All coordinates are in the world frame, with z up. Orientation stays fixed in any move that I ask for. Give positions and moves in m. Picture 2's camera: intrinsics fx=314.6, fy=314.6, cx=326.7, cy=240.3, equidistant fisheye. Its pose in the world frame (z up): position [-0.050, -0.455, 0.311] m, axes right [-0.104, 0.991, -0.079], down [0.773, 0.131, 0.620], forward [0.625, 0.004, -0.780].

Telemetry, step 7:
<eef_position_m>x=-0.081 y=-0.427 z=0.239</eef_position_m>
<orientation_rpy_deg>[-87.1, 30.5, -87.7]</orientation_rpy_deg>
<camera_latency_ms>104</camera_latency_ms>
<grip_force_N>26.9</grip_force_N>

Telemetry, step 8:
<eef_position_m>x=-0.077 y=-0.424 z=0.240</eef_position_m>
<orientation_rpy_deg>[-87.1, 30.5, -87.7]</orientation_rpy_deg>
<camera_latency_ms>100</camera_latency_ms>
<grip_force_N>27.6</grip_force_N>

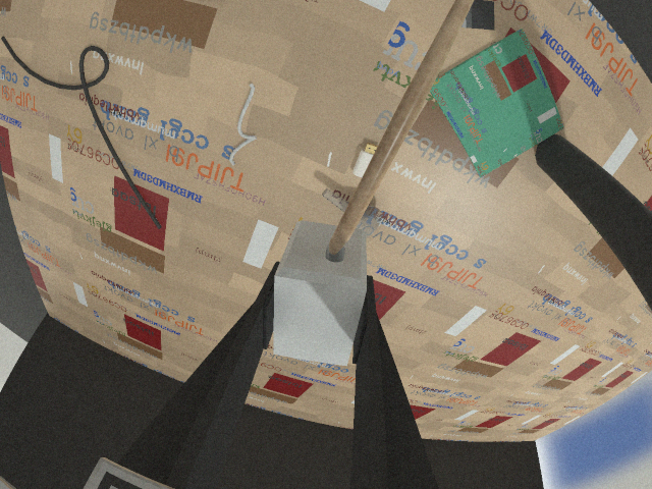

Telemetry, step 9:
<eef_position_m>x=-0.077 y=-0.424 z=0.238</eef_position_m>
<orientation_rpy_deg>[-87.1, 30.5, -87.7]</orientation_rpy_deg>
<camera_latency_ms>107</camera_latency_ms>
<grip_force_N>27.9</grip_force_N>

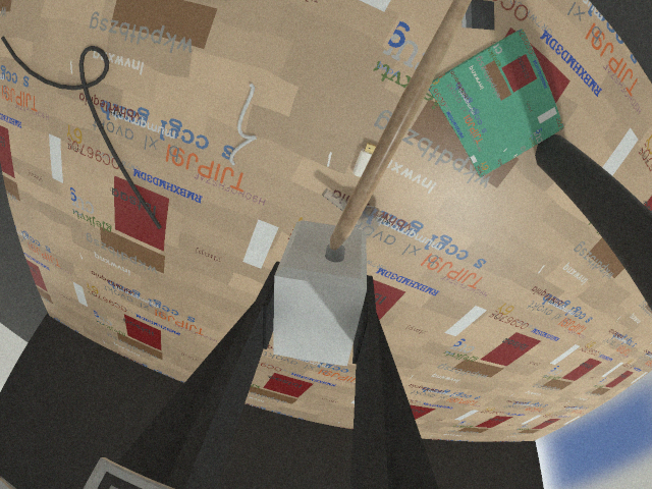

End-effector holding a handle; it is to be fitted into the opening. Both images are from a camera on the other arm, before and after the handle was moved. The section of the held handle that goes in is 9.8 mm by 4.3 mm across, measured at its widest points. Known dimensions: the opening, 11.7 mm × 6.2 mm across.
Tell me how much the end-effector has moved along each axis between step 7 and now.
x=0.004 y=0.003 z=-0.001

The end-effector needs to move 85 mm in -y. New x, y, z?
x=-0.077 y=-0.509 z=0.238

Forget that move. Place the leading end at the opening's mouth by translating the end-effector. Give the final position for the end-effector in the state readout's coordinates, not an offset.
x=-0.074 y=-0.424 z=0.238
